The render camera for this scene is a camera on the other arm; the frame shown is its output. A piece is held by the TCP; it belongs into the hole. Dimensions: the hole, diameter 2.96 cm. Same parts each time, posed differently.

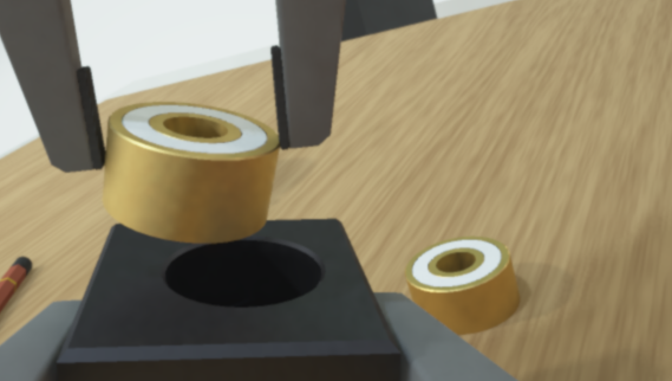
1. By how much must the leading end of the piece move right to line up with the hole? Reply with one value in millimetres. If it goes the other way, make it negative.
+10.2
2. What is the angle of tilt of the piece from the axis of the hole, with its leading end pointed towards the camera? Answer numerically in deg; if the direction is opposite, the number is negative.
-4
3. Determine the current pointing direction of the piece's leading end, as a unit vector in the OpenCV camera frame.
[-0.15, 0.90, 0.40]

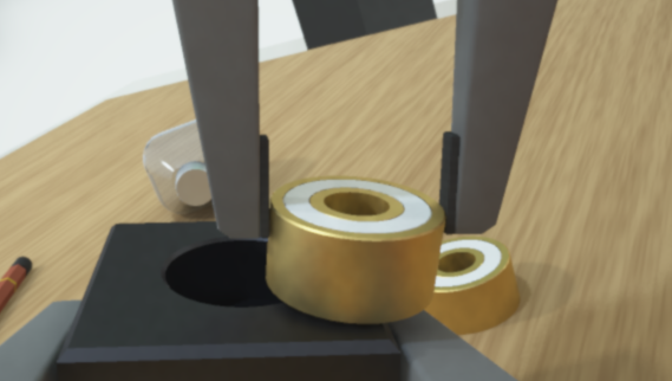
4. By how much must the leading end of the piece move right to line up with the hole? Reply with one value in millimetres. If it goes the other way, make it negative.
-19.3
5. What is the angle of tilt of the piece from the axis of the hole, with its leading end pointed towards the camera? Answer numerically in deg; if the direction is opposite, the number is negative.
-1
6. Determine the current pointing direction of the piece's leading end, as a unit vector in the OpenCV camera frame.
[-0.03, 0.93, 0.37]
